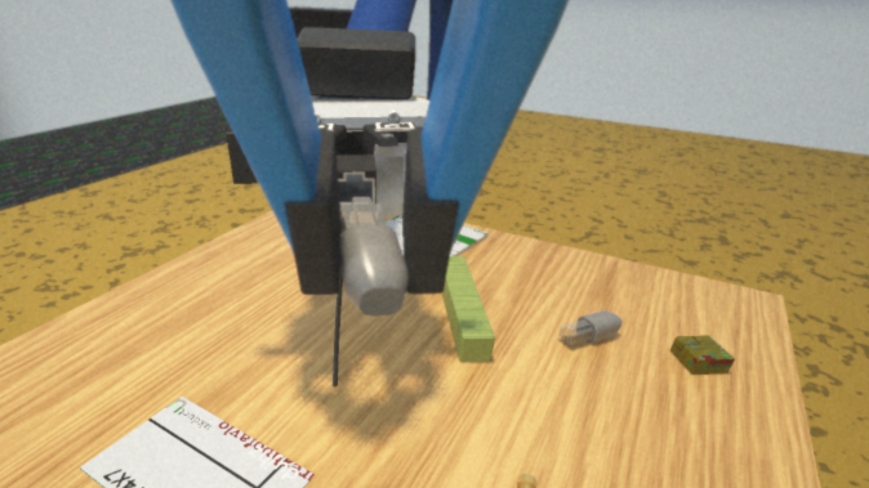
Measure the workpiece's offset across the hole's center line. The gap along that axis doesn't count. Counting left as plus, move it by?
1.4 mm
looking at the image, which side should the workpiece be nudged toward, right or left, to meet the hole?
left
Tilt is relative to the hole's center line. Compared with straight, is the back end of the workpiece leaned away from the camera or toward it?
Away from the camera
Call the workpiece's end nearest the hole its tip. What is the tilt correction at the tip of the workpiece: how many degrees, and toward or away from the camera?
17° away from the camera
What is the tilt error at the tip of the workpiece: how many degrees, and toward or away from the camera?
17° toward the camera
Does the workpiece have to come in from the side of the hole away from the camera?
No
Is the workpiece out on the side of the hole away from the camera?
No
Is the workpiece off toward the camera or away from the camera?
toward the camera
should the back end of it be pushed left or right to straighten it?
left
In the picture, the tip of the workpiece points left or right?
left
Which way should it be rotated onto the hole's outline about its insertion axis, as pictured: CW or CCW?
CCW
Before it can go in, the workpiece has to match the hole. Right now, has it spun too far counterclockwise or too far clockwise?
clockwise
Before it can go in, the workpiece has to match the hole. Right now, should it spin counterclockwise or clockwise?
counterclockwise
